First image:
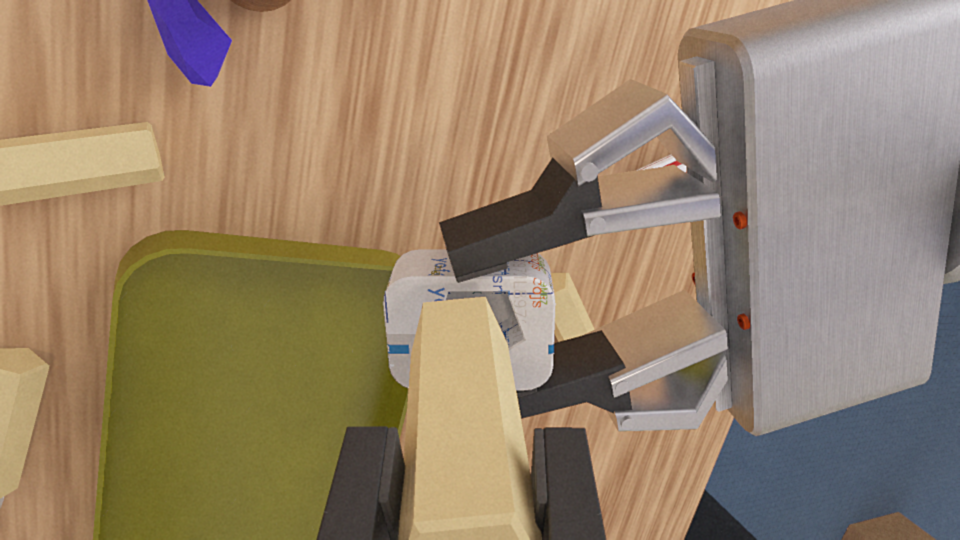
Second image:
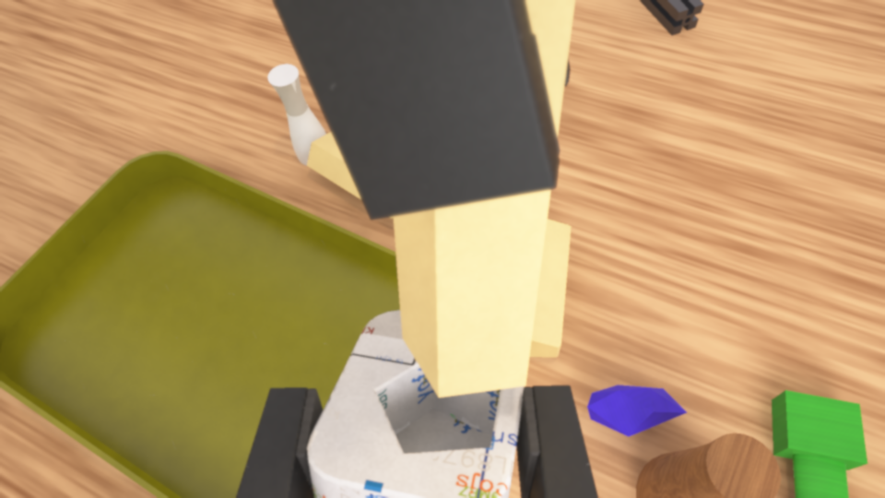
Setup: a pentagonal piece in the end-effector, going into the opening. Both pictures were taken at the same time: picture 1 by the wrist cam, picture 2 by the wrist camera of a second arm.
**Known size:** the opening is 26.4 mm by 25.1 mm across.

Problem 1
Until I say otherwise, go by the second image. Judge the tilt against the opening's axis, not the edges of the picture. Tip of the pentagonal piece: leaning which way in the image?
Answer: Right
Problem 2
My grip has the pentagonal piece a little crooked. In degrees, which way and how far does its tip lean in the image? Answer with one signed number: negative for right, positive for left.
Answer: -2°
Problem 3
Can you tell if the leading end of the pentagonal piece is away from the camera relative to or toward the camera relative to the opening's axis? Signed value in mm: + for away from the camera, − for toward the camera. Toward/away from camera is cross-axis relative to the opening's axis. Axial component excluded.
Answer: +4
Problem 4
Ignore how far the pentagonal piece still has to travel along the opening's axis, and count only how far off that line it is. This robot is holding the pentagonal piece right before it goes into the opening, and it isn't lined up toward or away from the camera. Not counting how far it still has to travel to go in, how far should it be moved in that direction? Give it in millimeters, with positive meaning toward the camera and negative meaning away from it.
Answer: +4 mm
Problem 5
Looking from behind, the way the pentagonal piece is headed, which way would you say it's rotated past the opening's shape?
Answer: Counterclockwise.
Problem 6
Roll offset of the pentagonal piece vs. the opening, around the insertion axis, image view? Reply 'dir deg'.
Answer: ccw 3
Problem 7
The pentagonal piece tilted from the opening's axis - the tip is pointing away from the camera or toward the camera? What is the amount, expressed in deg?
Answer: Away, 5°
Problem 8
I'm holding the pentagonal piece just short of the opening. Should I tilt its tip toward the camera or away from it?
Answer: Toward the camera.
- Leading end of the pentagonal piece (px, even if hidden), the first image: (457,333)
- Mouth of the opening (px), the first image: (478,327)
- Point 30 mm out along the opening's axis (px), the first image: (474,390)
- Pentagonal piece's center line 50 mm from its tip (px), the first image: (464,469)
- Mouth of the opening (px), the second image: (441,402)
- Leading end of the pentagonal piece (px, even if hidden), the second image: (470,350)
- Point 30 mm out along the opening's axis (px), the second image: (445,284)
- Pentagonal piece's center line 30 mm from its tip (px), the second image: (474,228)
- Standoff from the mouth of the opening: 11 mm
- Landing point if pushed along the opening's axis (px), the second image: (467,388)
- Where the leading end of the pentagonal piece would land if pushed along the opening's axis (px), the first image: (460,313)
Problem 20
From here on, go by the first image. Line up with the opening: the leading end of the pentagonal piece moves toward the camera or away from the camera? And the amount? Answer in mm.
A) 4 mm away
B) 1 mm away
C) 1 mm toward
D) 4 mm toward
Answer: A
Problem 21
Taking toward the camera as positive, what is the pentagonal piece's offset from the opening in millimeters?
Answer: 4 mm
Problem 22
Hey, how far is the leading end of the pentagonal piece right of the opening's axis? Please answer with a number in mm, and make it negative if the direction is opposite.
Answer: -5
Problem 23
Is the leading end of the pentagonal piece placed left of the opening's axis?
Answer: Yes
